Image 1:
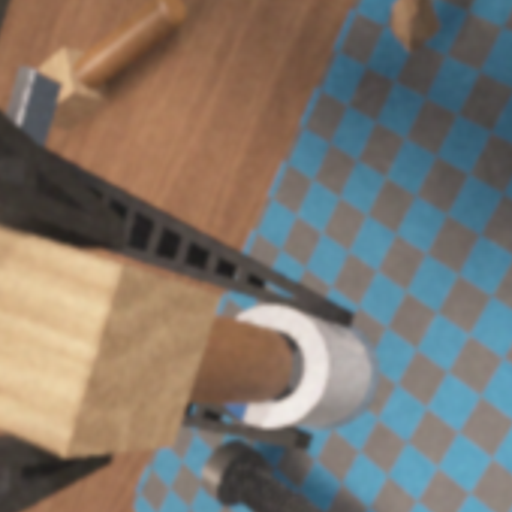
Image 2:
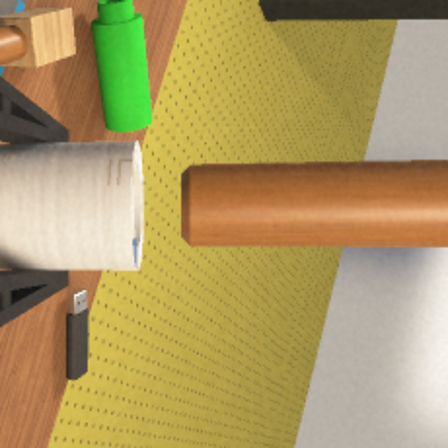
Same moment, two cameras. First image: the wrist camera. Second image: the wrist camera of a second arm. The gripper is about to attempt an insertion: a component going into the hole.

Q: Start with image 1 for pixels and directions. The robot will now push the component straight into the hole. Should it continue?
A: Yes. It's lined up and straight, so guide it straight in.
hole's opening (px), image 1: (268, 366)
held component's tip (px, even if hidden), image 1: (256, 364)
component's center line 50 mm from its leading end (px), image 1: (152, 351)
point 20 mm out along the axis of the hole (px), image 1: (235, 362)
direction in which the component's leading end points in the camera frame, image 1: [0.39, -0.01, 0.92]
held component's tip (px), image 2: (181, 205)
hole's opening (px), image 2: (138, 205)
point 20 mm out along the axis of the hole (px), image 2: (250, 204)
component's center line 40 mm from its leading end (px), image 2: (419, 203)
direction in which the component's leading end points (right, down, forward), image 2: [-0.99, 0.00, 0.17]
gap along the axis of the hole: 7.9 mm
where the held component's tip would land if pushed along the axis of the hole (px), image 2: (138, 205)
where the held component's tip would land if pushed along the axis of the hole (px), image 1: (268, 366)

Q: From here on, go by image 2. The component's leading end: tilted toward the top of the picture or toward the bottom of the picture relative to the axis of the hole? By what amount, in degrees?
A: 0°
